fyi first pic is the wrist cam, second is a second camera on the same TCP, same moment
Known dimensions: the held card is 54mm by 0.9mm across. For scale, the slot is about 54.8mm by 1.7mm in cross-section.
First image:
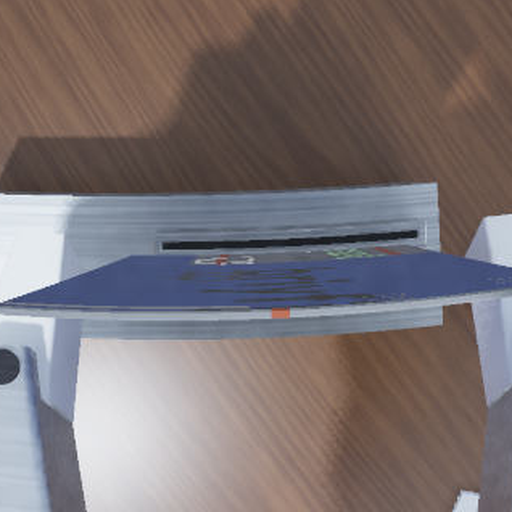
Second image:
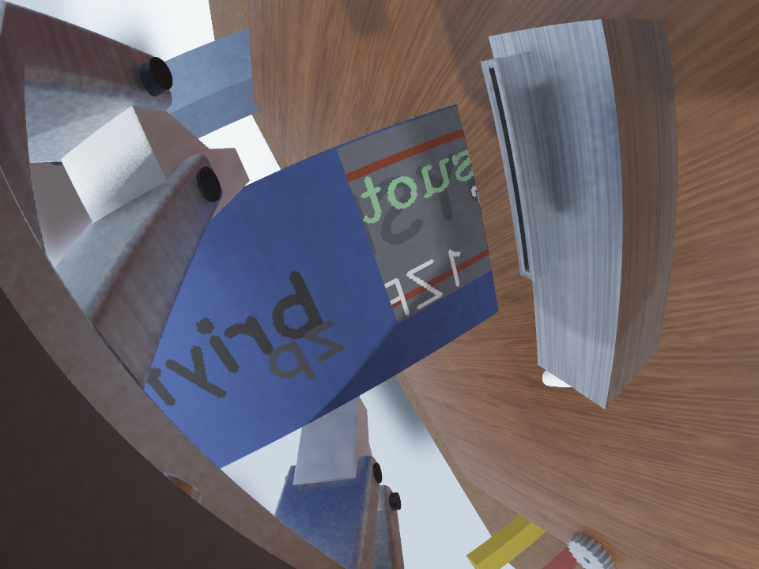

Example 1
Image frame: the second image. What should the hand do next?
Tilt the held card's back end 2.0° to the near side, pivoting on its tip. Shift the held card 0.0049 m toward the top of the picture and 0.0013 m to the near side. Then push it straight in.
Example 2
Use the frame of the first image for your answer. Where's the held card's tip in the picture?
[268, 255]
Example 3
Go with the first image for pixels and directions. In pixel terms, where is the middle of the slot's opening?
[290, 242]
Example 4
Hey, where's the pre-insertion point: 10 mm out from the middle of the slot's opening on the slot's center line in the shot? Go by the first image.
[293, 247]
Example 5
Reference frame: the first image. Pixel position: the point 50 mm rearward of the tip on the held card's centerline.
[275, 277]
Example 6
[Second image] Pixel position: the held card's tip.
[482, 219]
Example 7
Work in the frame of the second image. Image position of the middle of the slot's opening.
[512, 179]
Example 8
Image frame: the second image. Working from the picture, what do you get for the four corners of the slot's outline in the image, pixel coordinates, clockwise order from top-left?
[487, 71], [492, 71], [527, 271], [523, 269]
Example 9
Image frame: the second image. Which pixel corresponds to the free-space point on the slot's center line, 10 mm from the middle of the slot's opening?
[483, 193]
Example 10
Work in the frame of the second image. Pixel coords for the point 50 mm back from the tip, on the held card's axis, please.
[281, 323]
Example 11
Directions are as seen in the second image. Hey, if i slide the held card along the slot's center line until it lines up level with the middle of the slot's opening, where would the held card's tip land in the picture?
[519, 198]
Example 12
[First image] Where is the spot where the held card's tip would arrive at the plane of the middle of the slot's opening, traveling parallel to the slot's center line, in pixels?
[267, 249]
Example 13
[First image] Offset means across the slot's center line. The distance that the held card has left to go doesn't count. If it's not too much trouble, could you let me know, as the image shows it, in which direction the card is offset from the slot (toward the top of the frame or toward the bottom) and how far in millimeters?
Toward the bottom of the frame, 1.3 mm
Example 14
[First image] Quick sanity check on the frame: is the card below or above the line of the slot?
Below
